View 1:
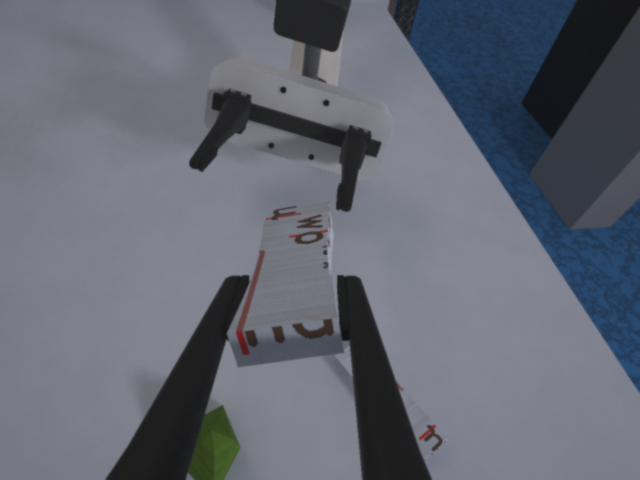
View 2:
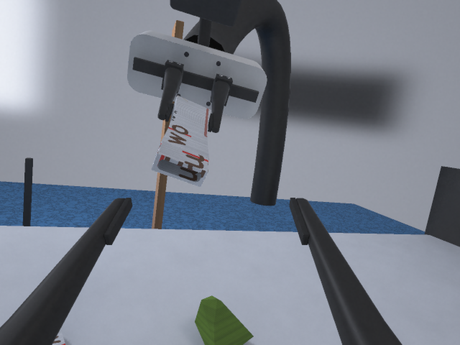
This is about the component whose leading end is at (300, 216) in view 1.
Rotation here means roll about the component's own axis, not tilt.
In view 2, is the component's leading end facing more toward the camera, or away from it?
Toward
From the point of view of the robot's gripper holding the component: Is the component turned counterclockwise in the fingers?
Yes
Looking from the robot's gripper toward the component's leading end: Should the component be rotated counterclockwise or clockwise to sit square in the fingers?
Clockwise
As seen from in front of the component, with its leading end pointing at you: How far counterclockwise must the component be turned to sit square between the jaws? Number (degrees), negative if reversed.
10
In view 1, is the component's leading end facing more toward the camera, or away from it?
Away
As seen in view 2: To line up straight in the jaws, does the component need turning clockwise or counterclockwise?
Counterclockwise
